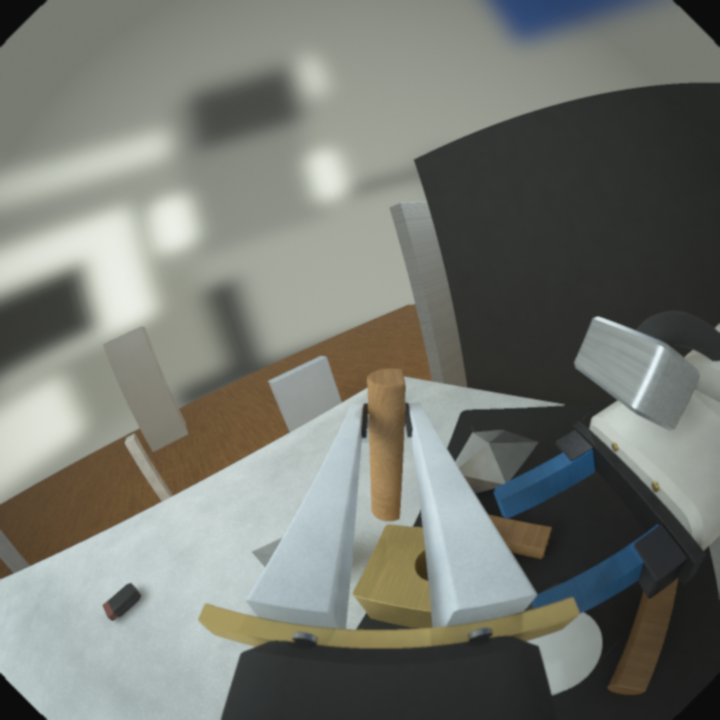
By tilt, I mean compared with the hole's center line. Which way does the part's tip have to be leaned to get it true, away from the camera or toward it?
Toward
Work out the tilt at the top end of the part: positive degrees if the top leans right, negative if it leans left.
+13°
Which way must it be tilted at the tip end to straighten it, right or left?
right
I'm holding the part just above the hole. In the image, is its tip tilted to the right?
No
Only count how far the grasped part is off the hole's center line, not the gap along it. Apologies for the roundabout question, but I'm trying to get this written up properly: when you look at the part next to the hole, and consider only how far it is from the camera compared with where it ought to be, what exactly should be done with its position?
Move it closer to the camera
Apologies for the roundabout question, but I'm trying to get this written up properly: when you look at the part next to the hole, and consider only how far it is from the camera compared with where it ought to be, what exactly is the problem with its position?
It's too far from the camera
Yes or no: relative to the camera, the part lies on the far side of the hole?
Yes
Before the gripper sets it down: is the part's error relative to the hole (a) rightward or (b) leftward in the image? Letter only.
b
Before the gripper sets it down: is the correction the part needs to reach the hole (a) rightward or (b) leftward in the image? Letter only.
a
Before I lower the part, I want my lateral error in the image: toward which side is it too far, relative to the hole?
The left.
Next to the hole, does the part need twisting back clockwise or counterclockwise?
clockwise
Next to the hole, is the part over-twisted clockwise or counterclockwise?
counterclockwise
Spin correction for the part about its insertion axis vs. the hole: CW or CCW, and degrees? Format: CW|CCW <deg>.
CW 21
